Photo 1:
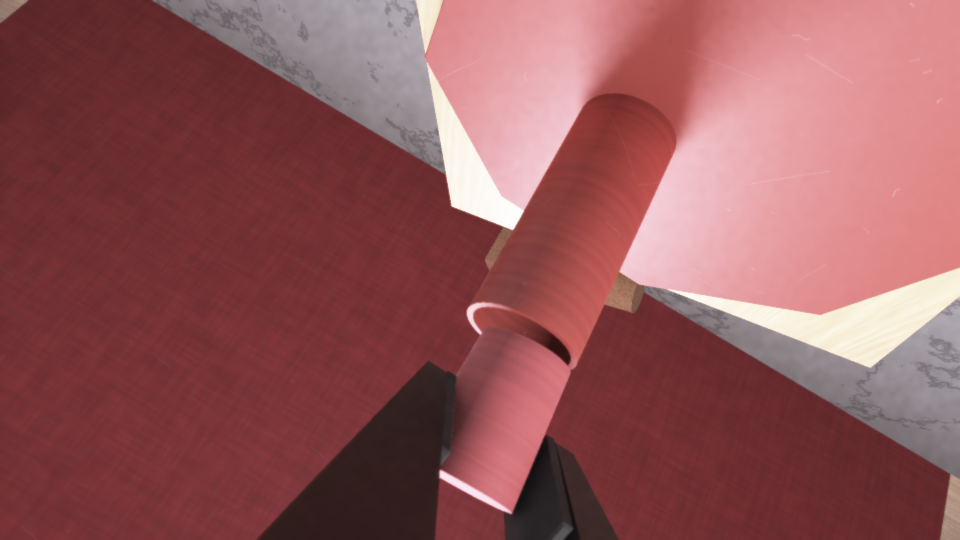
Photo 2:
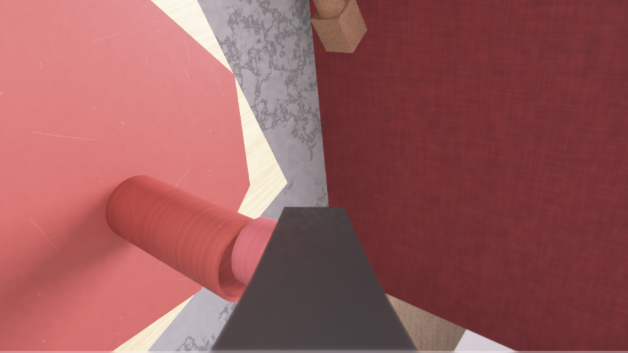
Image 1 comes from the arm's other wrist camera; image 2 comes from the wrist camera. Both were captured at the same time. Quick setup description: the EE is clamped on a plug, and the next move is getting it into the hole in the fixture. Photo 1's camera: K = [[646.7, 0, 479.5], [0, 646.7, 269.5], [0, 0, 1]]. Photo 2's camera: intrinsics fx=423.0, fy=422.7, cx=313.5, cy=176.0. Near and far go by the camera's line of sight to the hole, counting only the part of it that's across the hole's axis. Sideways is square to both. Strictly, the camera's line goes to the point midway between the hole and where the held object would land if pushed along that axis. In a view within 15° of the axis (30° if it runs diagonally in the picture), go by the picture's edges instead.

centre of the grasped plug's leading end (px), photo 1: [525, 352]
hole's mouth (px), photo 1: [520, 338]
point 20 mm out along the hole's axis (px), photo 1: [478, 421]
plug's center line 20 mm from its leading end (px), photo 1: [483, 435]
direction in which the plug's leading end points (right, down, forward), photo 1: [0.46, -0.82, 0.35]
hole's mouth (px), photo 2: [247, 261]
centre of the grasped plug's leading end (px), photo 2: [255, 249]
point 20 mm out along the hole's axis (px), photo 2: [296, 286]
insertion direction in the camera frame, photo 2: [-0.78, -0.23, 0.58]
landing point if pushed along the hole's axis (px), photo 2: [253, 248]
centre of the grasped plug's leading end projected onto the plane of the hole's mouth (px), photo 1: [527, 348]

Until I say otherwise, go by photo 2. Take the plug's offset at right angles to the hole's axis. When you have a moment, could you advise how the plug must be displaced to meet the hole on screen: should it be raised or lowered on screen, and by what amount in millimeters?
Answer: Lowered, 4.3 mm

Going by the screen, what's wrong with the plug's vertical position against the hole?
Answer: It's high

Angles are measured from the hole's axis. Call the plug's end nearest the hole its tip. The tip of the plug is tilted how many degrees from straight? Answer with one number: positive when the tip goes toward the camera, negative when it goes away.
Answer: +2°

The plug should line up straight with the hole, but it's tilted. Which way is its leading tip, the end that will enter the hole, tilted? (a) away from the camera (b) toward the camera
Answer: b

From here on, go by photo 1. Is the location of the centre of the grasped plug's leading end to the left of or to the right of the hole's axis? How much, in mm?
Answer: 2.4 mm right

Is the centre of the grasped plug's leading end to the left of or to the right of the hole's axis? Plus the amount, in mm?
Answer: 2.4 mm right
